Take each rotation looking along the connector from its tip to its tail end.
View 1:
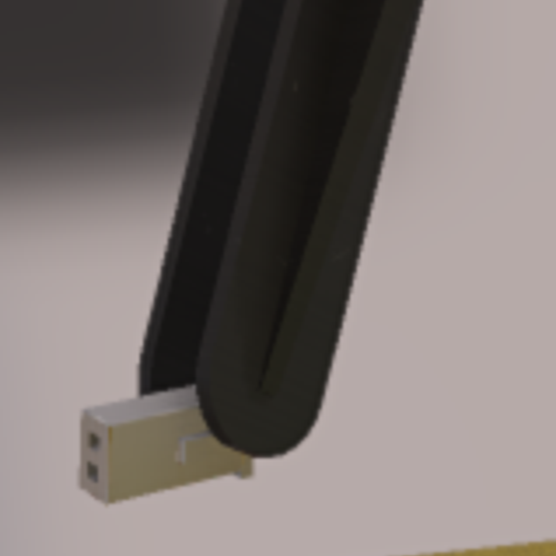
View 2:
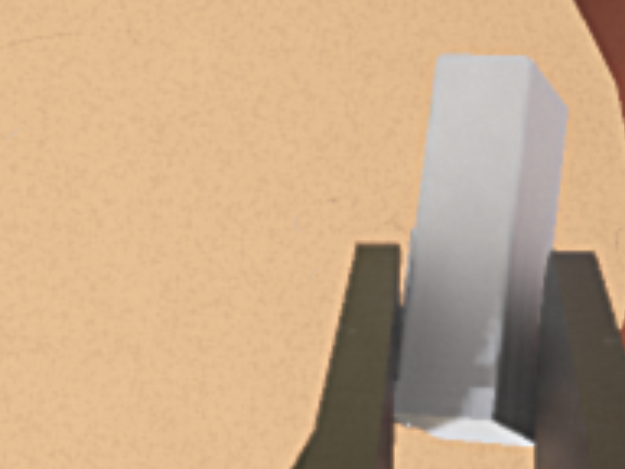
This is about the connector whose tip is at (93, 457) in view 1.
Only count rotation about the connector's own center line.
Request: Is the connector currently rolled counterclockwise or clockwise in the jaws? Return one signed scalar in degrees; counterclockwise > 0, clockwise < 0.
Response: -17
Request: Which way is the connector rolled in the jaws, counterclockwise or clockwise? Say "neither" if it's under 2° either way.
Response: Clockwise
